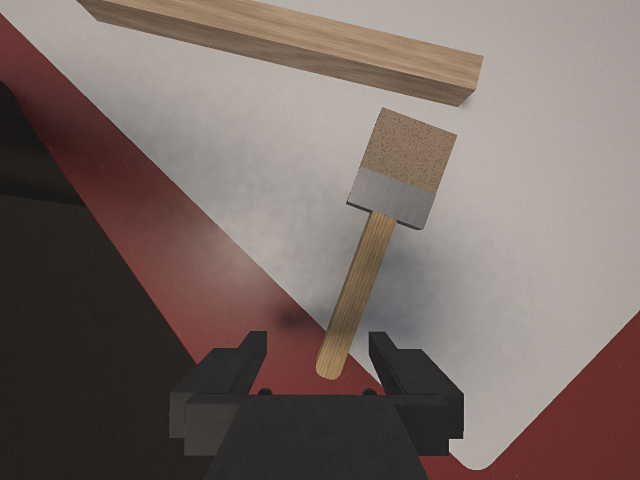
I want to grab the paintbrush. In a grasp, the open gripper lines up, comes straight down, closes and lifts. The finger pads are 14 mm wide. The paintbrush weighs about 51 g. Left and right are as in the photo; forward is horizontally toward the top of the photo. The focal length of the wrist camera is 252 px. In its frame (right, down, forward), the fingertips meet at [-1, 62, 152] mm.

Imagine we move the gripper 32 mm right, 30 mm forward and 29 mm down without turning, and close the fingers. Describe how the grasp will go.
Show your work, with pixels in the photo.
Open fingertips: [320, 283] and [404, 284]
Their height above the table: 7 mm
Way in: clear.
The fingers overlap it by 5 mm from their tips.
Width at the pads: 23 mm
Once gripped, the pads press on it head-on.
Weight: about 51 g
Center of mass: [382, 217], 51 mm horizontally from the middle of where it's gripped
The pads can hold that.
Answer: It's held firmly, and lifts cleanly.

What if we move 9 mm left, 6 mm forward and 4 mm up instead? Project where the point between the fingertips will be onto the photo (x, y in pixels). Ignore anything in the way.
[302, 335]

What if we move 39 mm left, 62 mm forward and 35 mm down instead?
[266, 239]

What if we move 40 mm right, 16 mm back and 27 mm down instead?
[374, 349]

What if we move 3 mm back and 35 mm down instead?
[317, 326]
